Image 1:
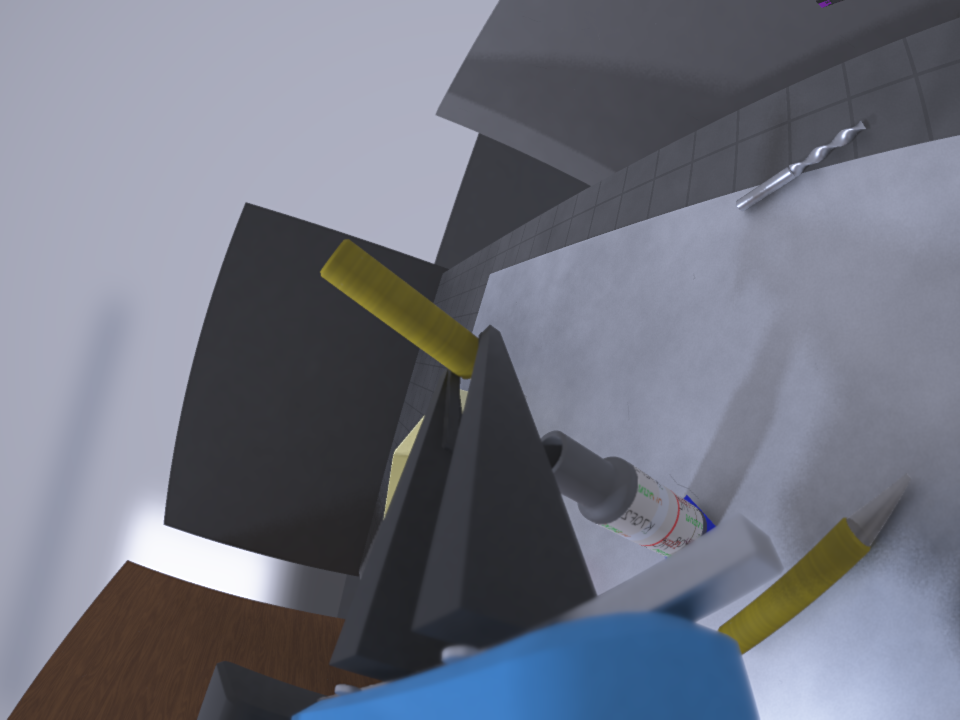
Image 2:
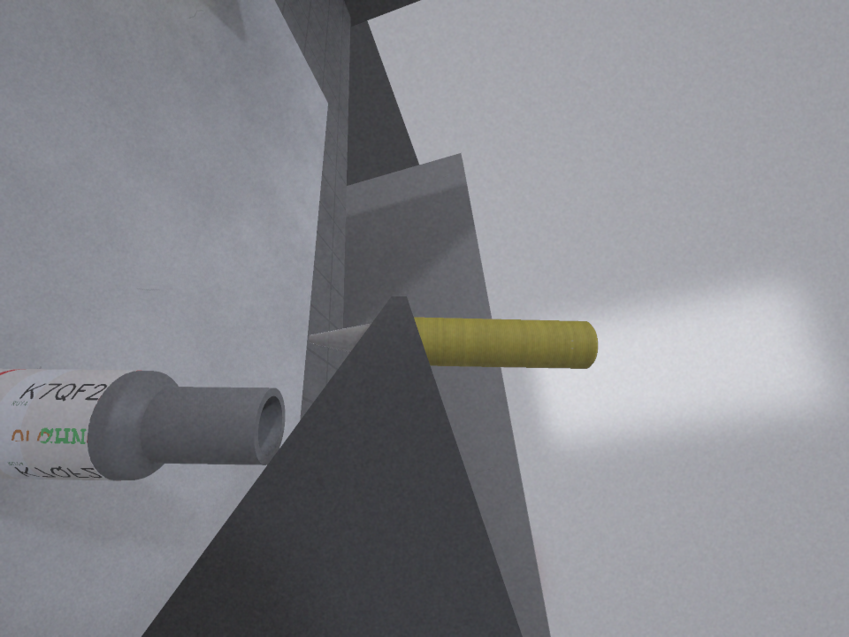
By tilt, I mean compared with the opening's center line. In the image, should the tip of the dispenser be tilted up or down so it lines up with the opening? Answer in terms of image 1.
up
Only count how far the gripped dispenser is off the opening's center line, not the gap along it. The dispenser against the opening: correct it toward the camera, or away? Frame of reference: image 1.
toward the camera
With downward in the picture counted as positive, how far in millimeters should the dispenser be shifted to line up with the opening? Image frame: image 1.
+11.7 mm
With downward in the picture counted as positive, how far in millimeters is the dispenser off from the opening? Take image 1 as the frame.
-11.7 mm
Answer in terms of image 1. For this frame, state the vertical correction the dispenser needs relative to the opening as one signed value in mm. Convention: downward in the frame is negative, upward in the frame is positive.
-11.7 mm
